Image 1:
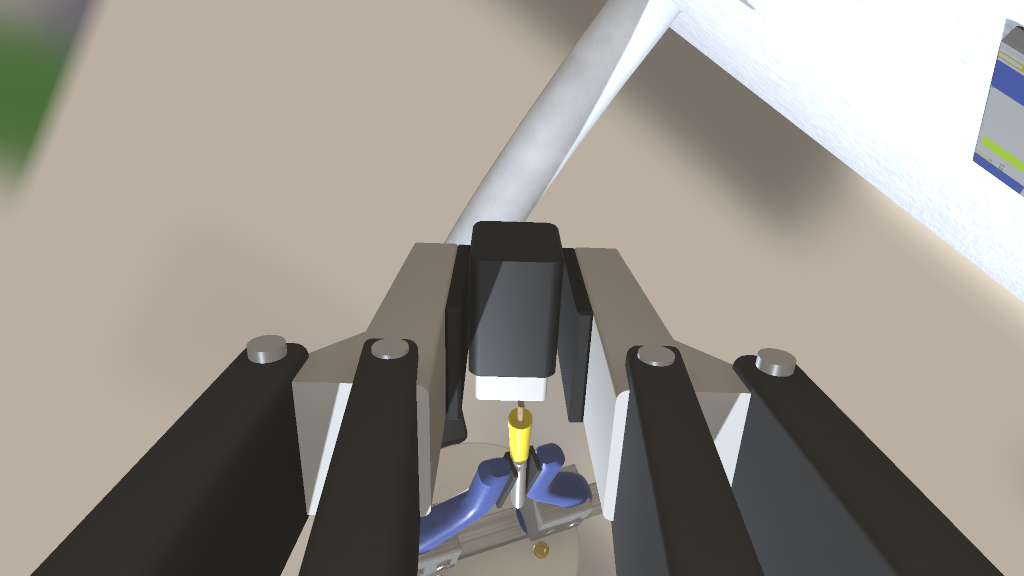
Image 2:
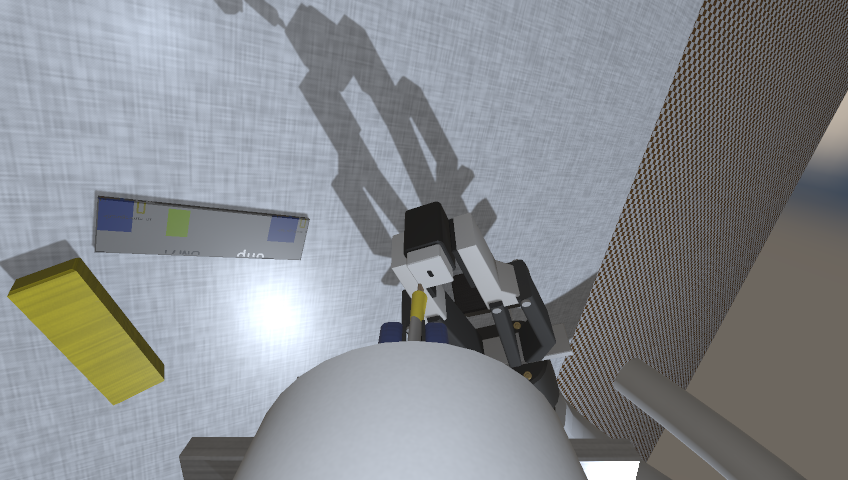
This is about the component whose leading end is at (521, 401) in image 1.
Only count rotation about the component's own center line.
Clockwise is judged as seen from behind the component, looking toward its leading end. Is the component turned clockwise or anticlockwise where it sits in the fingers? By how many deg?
Anticlockwise, 22°
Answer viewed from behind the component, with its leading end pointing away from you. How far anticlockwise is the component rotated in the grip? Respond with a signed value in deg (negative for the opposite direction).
22
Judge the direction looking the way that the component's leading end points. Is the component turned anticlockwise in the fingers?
Yes
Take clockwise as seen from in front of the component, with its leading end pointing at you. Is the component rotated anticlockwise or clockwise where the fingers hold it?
Clockwise
